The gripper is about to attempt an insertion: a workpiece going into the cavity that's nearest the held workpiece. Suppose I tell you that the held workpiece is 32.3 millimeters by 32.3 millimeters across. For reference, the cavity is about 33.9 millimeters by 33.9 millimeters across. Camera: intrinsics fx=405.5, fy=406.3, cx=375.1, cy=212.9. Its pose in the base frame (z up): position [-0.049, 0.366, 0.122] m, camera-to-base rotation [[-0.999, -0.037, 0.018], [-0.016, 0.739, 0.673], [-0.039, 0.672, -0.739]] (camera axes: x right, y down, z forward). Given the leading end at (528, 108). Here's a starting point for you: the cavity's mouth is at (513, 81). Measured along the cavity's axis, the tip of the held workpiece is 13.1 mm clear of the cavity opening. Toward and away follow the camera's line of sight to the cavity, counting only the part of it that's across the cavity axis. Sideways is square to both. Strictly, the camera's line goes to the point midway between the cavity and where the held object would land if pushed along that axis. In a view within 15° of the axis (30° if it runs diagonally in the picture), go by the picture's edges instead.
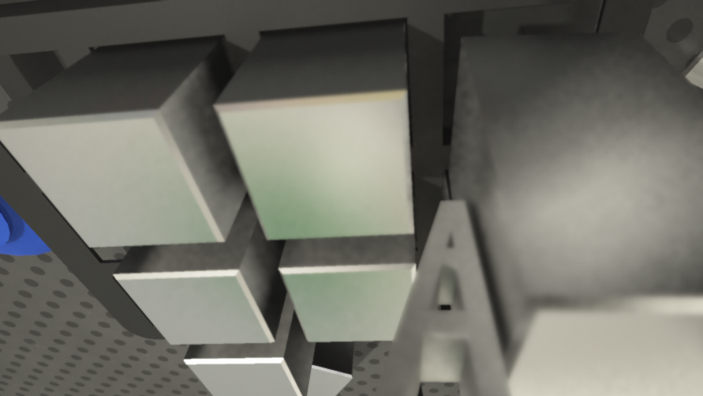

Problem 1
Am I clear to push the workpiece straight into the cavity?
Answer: No. Turn the workpiece 3° counterclockwise, as seen from its back end. Then guide it straight in.

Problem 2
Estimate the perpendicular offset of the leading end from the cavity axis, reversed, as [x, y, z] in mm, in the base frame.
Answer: [0.4, -0.1, 0.0]

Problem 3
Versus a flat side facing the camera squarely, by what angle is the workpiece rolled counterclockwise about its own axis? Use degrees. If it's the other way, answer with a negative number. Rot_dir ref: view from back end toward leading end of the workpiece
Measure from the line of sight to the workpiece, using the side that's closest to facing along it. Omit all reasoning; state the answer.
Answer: -30

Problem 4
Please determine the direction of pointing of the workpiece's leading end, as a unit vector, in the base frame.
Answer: [-0.01, -0.04, -1.00]

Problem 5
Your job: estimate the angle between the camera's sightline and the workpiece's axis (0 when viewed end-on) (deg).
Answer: 34

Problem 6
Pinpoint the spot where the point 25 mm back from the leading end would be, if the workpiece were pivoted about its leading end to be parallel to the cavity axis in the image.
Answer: (563, 177)

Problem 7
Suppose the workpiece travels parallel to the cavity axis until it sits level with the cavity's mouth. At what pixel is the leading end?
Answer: (515, 82)
